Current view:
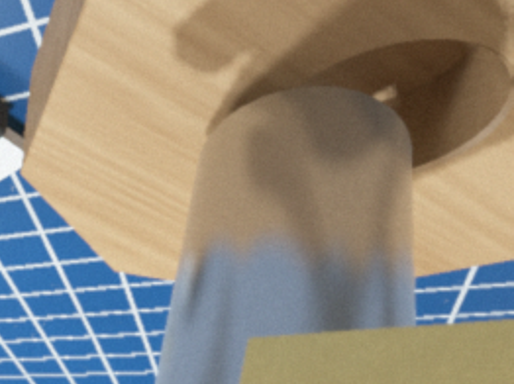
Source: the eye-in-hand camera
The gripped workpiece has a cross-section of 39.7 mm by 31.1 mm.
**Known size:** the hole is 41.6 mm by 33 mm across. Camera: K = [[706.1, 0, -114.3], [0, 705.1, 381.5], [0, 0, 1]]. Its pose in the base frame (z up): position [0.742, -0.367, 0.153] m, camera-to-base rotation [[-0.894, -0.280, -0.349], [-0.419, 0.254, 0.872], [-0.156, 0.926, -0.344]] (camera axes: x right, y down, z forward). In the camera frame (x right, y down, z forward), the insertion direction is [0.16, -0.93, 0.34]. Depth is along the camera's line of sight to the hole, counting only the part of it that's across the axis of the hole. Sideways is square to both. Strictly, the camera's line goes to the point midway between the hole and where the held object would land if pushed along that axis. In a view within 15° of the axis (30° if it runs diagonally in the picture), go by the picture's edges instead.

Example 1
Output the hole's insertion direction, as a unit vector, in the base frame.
[0.00, 0.00, -1.00]
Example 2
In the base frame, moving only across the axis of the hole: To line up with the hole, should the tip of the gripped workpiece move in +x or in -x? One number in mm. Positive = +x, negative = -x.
-10.9
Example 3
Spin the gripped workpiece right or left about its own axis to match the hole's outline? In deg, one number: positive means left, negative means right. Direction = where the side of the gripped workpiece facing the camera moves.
-2
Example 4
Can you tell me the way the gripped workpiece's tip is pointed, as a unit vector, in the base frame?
[-0.24, 0.06, -0.97]
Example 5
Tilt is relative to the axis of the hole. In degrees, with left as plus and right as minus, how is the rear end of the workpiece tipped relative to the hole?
+4°
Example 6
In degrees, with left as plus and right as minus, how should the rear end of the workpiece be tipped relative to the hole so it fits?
-4°
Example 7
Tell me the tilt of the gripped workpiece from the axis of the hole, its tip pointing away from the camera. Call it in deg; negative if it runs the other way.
14
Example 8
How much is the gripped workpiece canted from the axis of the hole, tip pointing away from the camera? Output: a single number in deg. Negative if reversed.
14
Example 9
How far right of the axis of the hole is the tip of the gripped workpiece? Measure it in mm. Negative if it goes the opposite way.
-15.5
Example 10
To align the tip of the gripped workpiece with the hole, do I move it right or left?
right
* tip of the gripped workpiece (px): [296, 168]
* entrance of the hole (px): [380, 122]
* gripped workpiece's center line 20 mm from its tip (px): [290, 235]
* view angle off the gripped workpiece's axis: 40°
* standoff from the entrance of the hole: 9.7 mm
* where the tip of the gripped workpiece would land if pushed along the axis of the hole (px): [294, 132]
